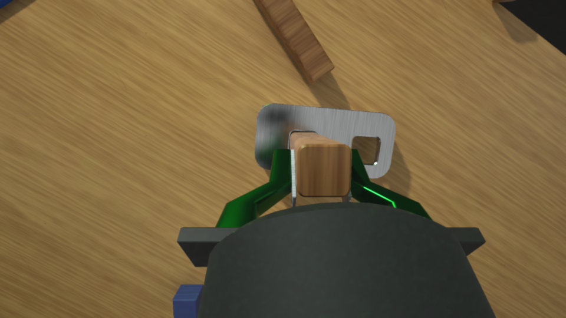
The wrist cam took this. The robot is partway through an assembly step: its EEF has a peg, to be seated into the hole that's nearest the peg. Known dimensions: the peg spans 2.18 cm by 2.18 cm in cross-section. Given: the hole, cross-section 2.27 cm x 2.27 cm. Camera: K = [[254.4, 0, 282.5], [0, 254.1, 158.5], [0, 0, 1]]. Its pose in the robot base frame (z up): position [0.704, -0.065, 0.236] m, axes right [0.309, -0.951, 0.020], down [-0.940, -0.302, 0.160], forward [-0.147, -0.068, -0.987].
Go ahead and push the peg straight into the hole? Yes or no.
No. Twist the peg 5 degrees clockwise, as seen from its tail end. Then slide it straight in.

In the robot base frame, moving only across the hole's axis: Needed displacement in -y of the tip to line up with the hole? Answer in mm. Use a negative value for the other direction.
0.1

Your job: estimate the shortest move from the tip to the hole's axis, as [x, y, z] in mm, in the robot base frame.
[0.1, -0.1, 0.0]

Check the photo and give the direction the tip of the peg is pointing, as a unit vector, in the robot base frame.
[0.00, -0.02, -1.00]

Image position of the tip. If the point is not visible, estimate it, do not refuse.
(303, 146)

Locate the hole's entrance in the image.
(302, 145)

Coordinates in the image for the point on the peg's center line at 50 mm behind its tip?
(310, 154)

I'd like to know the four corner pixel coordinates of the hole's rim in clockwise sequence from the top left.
(290, 130), (318, 132), (315, 159), (288, 157)

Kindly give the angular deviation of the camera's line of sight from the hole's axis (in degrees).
8 degrees

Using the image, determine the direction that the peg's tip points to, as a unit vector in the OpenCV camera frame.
[0.00, -0.15, 0.99]

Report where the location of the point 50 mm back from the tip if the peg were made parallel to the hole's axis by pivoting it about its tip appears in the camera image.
(312, 155)

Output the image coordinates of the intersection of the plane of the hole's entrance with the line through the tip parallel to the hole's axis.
(302, 145)

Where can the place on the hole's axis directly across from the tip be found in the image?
(304, 146)
